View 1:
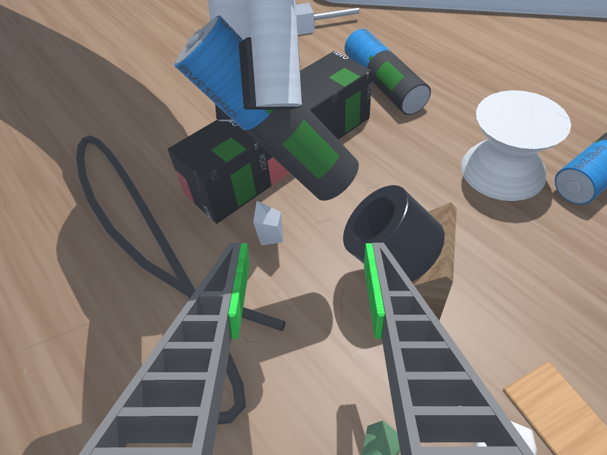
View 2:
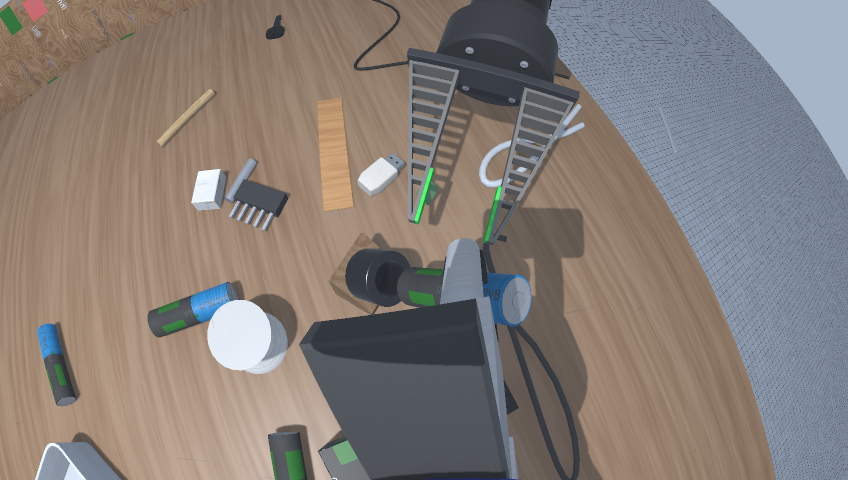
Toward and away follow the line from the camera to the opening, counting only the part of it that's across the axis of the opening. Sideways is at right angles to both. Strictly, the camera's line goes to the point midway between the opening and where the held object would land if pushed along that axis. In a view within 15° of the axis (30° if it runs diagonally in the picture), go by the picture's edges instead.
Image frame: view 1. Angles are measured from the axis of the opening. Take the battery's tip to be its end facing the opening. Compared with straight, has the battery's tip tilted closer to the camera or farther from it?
Farther from the camera.

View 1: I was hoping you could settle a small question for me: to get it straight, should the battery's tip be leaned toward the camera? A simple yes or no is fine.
Yes

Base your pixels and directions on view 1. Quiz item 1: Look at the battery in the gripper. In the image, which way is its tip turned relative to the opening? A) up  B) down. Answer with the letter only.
B

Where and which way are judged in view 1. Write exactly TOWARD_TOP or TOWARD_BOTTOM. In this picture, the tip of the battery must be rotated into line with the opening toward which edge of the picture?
TOWARD_TOP

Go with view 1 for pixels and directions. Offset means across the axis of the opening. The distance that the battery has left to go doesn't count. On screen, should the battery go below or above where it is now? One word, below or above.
below

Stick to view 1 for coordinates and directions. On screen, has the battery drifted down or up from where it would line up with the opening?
Up
